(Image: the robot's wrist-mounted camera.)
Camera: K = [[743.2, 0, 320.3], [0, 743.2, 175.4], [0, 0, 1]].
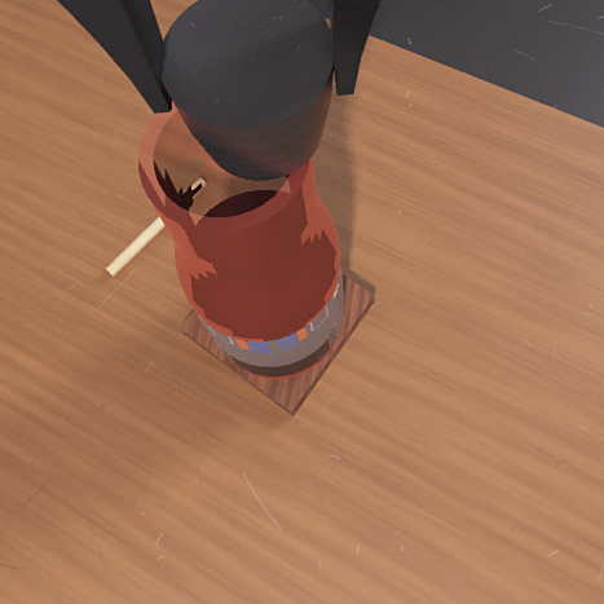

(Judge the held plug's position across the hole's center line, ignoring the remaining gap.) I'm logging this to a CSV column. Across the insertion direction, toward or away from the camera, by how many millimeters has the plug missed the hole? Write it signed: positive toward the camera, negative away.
-2.8
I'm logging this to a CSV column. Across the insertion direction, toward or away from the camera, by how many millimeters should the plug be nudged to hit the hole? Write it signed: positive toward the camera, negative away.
2.8
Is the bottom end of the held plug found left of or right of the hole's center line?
Right
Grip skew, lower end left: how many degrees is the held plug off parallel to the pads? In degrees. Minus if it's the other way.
0
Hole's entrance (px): [224, 151]
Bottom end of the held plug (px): [263, 127]
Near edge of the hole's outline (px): [240, 214]
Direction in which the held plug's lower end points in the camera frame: [0.04, 0.45, 0.89]
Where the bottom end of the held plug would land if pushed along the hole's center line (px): [263, 129]
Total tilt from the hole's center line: 0 deg
